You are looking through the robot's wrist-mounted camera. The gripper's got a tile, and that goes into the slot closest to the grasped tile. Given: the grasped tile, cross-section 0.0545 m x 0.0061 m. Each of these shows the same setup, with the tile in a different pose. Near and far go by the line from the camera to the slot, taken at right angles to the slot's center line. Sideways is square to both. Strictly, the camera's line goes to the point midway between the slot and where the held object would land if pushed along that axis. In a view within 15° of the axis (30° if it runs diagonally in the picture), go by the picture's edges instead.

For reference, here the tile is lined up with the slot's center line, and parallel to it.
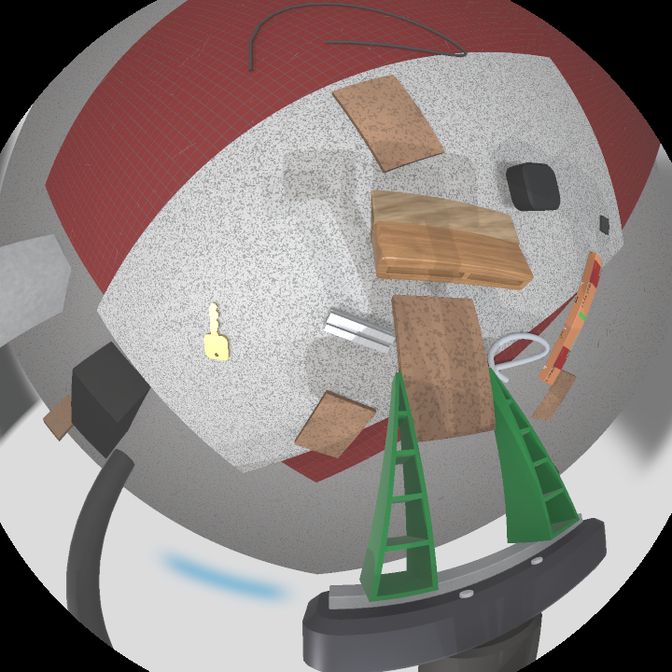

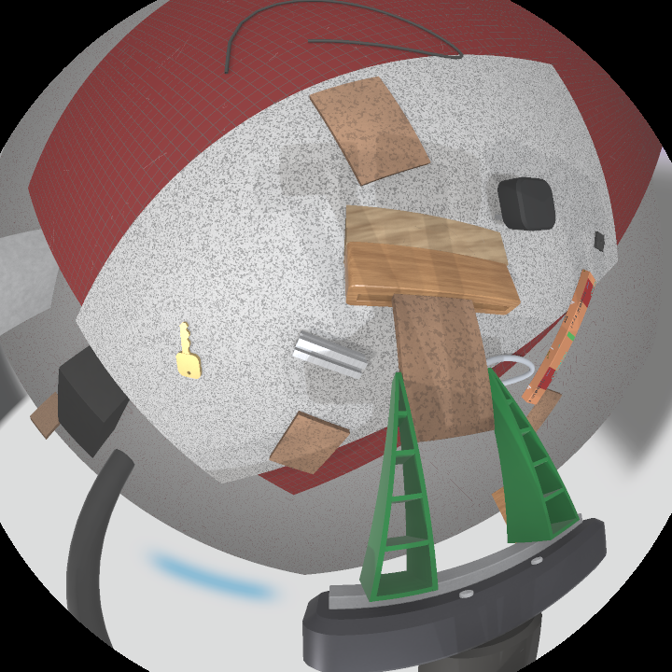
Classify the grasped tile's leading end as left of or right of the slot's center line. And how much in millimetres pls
20 mm right
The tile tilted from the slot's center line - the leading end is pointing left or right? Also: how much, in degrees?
0 degrees
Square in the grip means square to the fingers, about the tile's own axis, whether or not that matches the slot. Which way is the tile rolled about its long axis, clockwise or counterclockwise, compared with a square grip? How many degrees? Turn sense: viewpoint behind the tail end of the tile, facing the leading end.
2 degrees clockwise
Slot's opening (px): (402, 299)
